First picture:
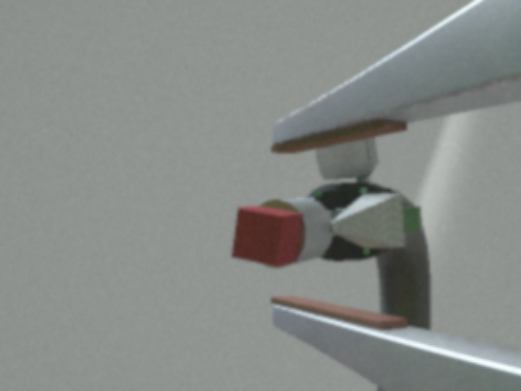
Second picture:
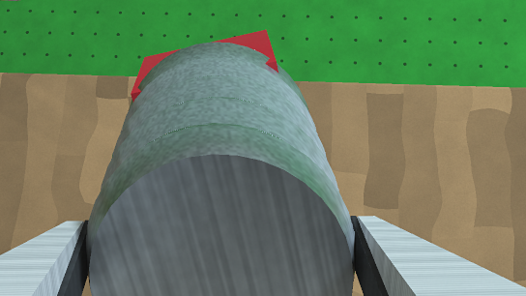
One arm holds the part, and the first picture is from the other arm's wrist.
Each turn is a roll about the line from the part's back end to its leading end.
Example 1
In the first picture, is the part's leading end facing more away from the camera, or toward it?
Toward
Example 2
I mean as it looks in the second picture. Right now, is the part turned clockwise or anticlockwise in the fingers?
Anticlockwise
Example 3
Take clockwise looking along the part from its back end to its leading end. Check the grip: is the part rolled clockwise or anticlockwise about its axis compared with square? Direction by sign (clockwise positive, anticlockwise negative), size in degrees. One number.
-12
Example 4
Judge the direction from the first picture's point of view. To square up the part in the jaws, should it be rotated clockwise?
No
